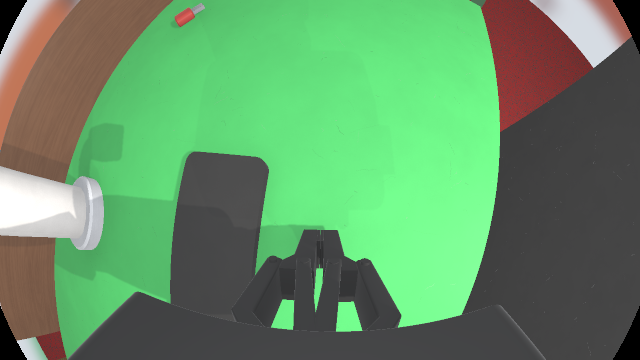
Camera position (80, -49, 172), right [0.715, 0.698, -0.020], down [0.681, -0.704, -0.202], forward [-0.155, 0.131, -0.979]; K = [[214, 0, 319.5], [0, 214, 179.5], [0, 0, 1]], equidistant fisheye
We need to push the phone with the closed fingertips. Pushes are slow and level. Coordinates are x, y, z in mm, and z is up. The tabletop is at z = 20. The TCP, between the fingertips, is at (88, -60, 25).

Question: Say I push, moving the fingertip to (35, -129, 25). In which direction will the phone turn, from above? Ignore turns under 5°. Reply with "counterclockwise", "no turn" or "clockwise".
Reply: no turn
